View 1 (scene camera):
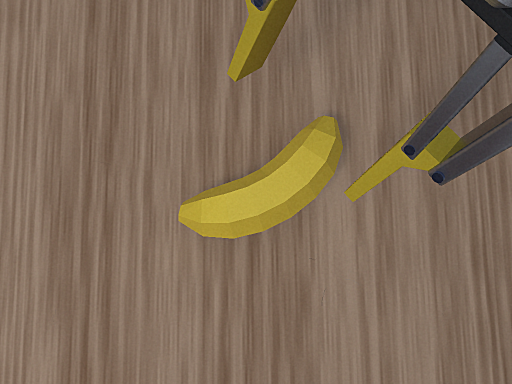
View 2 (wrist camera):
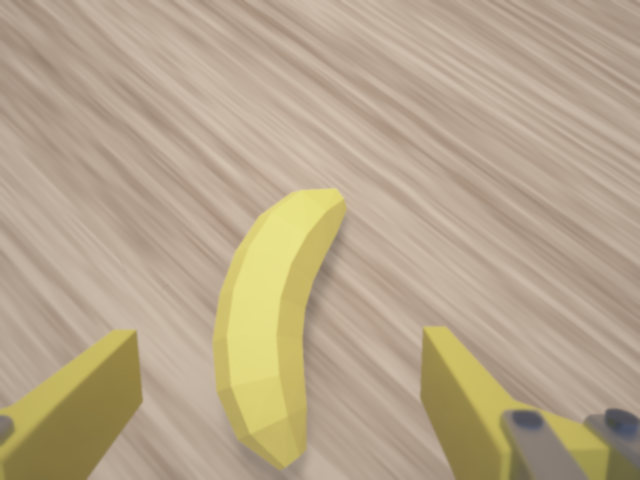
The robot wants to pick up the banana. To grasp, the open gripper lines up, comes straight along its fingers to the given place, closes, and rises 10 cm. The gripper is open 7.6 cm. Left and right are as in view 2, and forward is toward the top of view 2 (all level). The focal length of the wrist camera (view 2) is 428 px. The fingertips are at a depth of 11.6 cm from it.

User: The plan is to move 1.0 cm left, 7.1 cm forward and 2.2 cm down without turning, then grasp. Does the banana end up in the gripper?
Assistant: No.

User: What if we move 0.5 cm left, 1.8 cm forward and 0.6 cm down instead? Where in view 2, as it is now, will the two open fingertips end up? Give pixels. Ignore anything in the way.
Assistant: (139, 303) and (394, 301)

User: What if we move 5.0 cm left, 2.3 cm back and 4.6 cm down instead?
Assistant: (40, 441) and (256, 439)
